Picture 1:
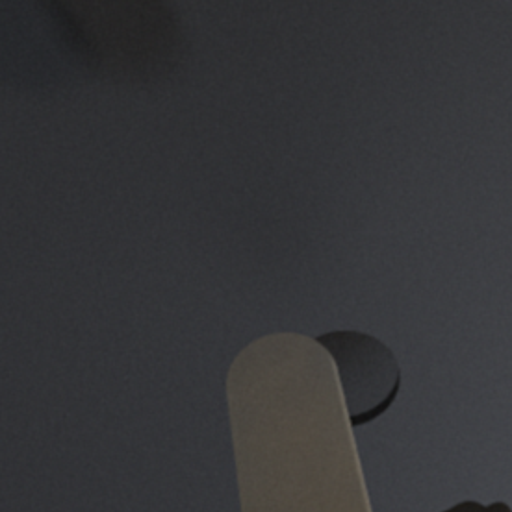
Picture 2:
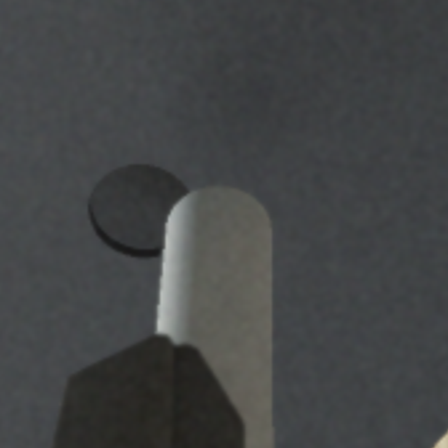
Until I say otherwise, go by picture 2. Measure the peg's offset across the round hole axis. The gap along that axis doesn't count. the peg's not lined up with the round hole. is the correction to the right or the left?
to the left
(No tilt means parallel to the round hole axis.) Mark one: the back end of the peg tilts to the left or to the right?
right
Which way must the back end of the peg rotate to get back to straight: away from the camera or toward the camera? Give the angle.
Toward the camera, 3.8°
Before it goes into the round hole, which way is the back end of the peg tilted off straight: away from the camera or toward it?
The back end is tilted 3.8° away from the camera.
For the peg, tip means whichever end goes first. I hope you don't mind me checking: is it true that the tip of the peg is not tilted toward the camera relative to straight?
No
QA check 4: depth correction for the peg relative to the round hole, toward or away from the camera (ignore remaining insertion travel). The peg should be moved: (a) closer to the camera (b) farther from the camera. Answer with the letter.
b
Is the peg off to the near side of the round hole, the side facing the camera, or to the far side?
near
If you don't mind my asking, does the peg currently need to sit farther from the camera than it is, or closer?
farther
